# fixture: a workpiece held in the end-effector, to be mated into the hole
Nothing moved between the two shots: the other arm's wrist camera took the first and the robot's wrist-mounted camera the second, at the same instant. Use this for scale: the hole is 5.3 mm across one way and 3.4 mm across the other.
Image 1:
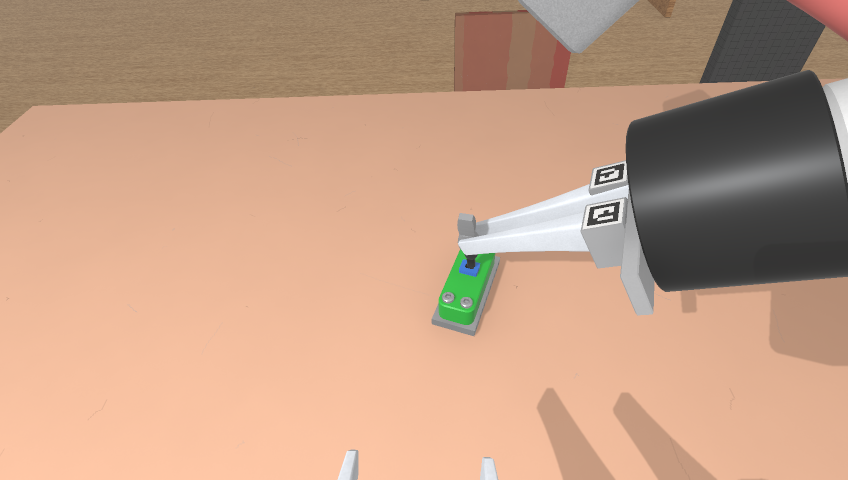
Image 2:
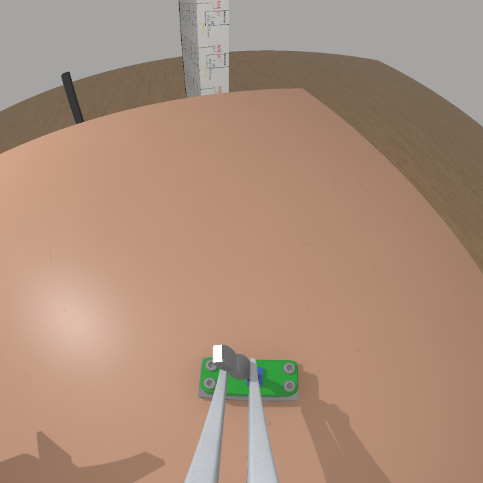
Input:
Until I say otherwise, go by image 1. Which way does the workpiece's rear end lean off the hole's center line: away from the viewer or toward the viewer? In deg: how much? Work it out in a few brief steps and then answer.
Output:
If it were straight, the workpiece would be seen about 42° from end-on
It's seen about 24° from end-on
Its rear end leans 42 - 24 = 18° toward the viewer, so its tip points away from the viewer
So: 18° toward

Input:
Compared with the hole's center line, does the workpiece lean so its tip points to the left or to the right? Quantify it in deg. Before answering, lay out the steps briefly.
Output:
Tip at [471, 264]
50 mm back along its center line: [466, 223]
If it were straight, that would be at [475, 199]
The difference has a component of 7.2 px to the left
At about 2.01 px/mm, that's 7.2 / 2.01 = 3.6 mm
Its rear end leans asin(3.6 / 50) = 4° that way, so its tip points to the right
So: 4° right

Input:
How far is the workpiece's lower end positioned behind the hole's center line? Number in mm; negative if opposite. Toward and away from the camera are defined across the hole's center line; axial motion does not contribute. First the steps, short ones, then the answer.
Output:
Tip at [471, 264], hole at [469, 266]
Gap along the axis ≈ 0.6 mm
Pushed straight in, it lands at [471, 265]
Its miss has a component of 1.1 px away from the viewer
Scale that way ≈ 1.27 px/mm
Offset = 1.1 / 1.27 = 0.9 mm
So: 0.9
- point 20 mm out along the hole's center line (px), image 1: [470, 242]
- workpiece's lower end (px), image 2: [256, 377]
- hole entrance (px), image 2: [254, 376]
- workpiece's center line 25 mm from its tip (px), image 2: [243, 369]
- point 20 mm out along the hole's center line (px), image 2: [257, 369]
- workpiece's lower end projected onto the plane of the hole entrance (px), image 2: [256, 377]

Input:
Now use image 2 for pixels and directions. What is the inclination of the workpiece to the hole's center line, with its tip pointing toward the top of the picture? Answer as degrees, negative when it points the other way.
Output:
0

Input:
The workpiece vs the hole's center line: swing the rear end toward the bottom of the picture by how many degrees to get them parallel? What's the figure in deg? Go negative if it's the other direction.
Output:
0
